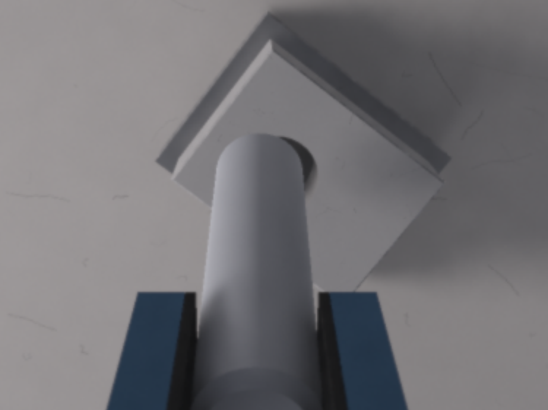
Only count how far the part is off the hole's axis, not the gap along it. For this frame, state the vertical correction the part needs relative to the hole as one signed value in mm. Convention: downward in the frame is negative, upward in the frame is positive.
-4.7 mm

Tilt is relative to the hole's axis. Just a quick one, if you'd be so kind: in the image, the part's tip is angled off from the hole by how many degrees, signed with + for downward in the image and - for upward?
-10.8°

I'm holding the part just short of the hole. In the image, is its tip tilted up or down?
Up

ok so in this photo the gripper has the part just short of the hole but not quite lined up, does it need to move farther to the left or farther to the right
farther to the right
